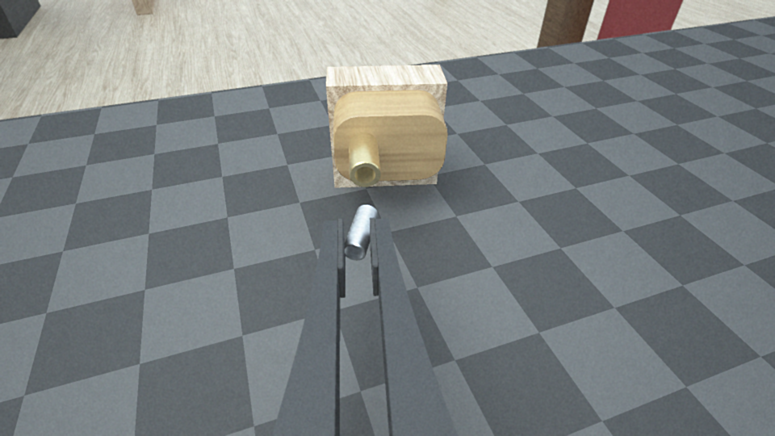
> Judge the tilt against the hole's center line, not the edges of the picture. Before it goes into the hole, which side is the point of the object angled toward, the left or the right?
It's angled toward the right.
